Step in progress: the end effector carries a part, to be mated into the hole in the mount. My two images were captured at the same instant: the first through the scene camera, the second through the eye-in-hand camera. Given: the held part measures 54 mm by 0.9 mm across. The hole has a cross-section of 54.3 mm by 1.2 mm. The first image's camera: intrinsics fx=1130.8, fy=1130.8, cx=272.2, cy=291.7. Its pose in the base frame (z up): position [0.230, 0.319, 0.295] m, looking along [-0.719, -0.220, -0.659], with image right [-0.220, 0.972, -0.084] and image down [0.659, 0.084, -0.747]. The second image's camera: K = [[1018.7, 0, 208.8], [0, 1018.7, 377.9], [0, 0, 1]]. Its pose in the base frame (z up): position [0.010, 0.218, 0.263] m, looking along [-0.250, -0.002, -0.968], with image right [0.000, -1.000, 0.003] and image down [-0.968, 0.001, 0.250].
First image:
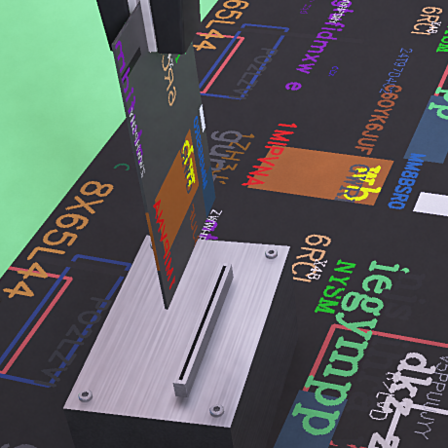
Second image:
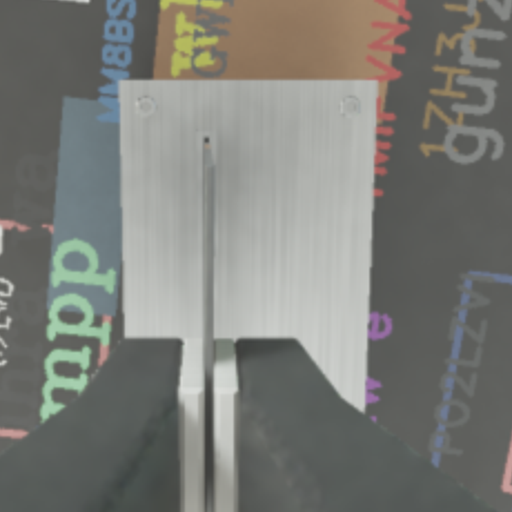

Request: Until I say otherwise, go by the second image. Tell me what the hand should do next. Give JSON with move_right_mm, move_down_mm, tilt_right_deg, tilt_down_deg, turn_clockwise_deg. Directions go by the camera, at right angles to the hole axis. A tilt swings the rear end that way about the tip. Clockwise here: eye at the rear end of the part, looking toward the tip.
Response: {"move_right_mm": -0.1, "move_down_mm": -0.1, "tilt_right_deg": 0, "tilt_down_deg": 0, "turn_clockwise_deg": 0}
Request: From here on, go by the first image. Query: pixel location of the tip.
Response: (191, 250)
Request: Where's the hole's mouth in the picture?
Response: (203, 319)
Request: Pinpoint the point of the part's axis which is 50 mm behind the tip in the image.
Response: (167, 111)
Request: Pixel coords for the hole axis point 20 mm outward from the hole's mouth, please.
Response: (195, 272)
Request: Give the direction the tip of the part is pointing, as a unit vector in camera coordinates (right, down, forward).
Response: [0.09, 0.75, 0.66]
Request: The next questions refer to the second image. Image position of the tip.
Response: (206, 293)
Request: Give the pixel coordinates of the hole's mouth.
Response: (206, 269)
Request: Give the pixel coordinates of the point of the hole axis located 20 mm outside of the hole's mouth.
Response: (206, 285)
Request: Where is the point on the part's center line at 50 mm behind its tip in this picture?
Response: (208, 355)
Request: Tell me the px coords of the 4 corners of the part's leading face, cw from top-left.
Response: (204, 149), (209, 149), (209, 426), (204, 426)
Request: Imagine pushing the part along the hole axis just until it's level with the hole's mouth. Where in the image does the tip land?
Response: (206, 269)
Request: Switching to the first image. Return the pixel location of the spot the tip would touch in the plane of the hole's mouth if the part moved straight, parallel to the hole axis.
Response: (203, 319)
